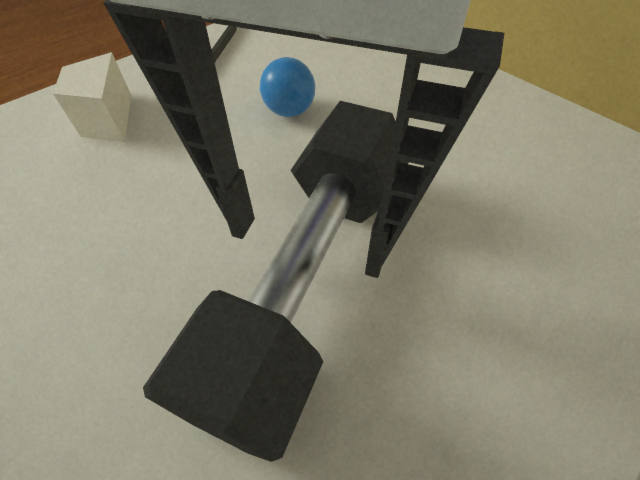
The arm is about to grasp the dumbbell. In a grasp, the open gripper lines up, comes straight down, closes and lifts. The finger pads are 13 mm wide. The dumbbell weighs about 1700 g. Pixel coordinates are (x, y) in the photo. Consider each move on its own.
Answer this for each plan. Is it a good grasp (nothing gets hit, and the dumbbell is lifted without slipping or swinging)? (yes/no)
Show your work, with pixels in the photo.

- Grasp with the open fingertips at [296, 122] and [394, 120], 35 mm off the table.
Way in: clear.
The fingers overlap it by 7 mm from their tips.
They meet a corner or a slope.
That's too steep for friction to hold.
Answer: no

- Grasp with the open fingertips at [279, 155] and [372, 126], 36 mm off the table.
Way in: clear.
The fingers overlap it by 24 mm from their tips.
They meet a corner or a slope.
That's too steep for friction to hold.
Answer: no
